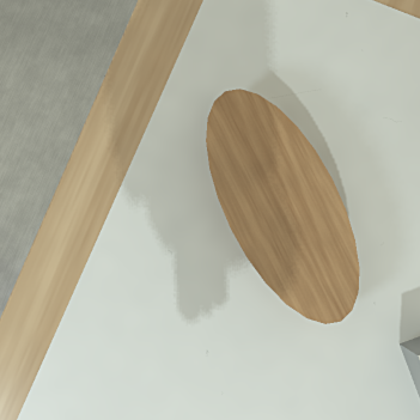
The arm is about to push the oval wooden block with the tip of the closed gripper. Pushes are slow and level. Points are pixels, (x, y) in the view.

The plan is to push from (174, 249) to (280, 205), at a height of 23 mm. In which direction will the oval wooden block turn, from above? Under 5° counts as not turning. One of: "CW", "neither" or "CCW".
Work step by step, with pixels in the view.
In the view, it goes mostly right.
The center of mass is at (280, 206).
The push's line passes through the center of mass.
Pushing right, through the center of mass, slides it with almost no turn.
Answer: neither
